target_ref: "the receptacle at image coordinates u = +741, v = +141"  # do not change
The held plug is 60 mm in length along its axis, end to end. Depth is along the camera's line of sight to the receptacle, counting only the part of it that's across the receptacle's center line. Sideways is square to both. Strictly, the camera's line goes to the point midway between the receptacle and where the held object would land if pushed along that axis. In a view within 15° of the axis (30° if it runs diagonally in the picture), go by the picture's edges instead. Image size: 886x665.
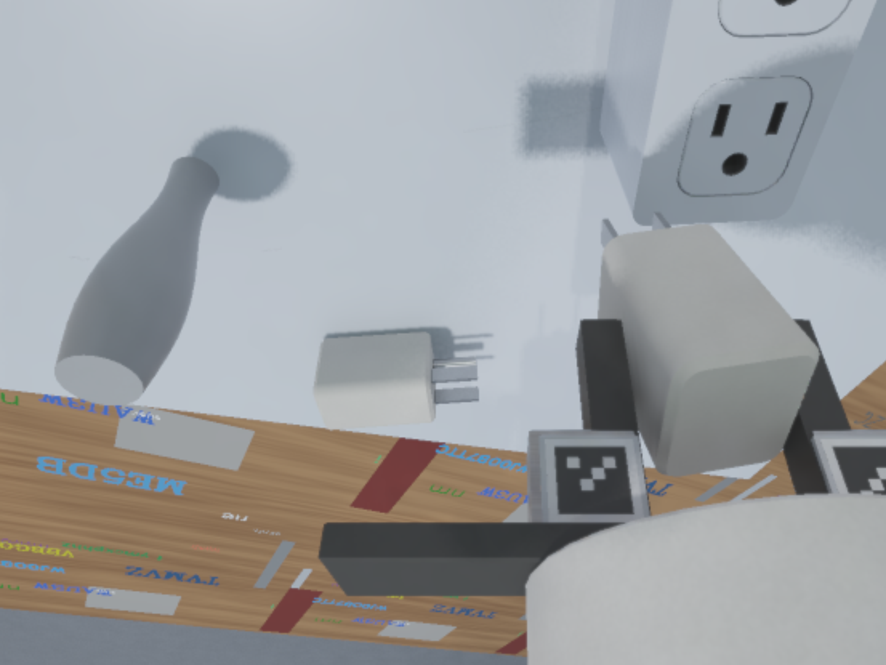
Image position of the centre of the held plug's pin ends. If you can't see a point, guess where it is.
[627, 245]
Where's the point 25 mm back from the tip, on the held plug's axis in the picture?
[664, 304]
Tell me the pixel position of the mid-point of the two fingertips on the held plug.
[687, 329]
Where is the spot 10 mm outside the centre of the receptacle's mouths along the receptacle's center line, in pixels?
[757, 164]
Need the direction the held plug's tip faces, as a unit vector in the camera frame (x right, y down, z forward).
[-0.16, -0.65, 0.74]
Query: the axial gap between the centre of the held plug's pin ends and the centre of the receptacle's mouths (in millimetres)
7.8 mm
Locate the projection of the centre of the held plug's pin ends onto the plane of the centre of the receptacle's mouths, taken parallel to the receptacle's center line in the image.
[620, 226]
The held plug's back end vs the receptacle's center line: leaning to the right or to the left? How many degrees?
Right, 7.8°
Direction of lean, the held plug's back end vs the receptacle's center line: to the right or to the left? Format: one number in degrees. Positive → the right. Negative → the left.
+7.8
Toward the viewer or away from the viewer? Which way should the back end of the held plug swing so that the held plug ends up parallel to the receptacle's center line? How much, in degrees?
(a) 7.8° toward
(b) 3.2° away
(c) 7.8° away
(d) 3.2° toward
b
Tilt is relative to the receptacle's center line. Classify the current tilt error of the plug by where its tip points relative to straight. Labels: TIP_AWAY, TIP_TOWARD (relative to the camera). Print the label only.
TIP_AWAY
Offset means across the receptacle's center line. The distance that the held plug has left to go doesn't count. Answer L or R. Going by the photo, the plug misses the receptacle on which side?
L
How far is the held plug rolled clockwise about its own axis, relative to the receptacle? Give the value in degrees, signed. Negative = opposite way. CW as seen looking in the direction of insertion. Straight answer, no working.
-1.9
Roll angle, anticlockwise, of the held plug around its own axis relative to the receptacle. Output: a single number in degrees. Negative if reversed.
+1.9
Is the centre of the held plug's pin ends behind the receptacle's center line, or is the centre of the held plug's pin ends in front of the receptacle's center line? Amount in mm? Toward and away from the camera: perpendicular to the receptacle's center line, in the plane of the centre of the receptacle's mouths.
Behind, 5.0 mm
